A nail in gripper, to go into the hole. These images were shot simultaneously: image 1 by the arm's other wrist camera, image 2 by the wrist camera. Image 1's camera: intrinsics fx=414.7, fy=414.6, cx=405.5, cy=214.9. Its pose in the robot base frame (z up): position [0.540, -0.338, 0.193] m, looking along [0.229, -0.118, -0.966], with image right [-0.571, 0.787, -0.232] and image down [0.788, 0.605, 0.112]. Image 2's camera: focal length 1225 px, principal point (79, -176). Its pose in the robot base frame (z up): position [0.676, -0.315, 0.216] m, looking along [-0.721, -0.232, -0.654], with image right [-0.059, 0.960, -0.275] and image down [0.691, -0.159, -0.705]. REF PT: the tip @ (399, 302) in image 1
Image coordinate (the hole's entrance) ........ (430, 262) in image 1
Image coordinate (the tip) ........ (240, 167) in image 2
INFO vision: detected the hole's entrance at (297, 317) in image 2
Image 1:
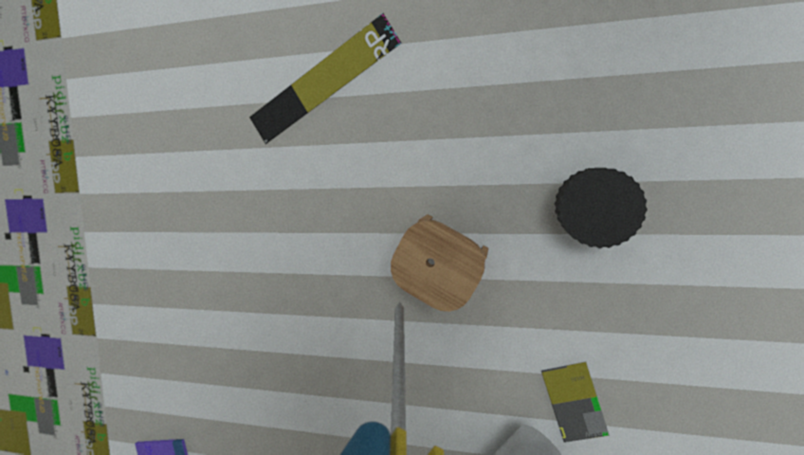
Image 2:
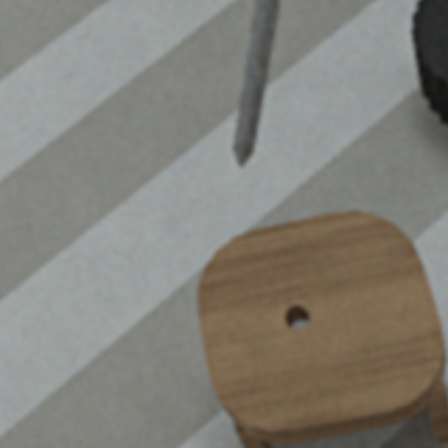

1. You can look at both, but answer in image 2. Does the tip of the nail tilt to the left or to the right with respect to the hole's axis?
left
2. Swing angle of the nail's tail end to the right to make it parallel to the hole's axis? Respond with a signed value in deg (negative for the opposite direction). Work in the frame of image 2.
-15.9
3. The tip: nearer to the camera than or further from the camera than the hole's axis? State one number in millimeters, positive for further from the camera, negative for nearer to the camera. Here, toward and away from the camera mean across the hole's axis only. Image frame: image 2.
-1.7
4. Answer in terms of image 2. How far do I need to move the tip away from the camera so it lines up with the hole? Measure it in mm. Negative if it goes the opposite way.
1.7
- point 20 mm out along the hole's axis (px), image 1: (420, 274)
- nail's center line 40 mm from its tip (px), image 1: (398, 389)
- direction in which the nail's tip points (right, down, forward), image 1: [-0.01, -0.25, 0.97]
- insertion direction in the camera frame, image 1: [0.23, -0.11, 0.97]
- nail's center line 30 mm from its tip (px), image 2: (264, 21)
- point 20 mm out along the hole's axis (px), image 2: (275, 256)
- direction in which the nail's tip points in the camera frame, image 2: [0.00, 0.74, 0.67]
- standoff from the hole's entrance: 48.0 mm
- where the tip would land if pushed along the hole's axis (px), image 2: (298, 327)
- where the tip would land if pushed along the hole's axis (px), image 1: (428, 266)
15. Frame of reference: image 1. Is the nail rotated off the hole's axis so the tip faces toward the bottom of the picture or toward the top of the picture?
up
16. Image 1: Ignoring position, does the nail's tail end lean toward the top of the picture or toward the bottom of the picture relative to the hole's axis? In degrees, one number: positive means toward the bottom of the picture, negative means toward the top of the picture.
8.1
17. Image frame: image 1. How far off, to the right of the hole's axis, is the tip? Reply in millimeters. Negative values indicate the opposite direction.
-0.9
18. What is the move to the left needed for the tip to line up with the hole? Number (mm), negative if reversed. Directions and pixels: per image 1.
-0.9
